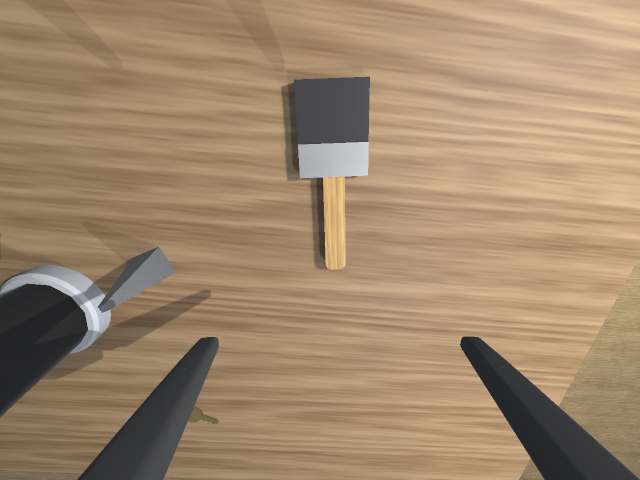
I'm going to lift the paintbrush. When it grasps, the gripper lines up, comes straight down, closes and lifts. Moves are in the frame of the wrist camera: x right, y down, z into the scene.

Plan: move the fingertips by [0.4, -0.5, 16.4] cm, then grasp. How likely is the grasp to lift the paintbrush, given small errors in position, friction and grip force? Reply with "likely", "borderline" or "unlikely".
unlikely
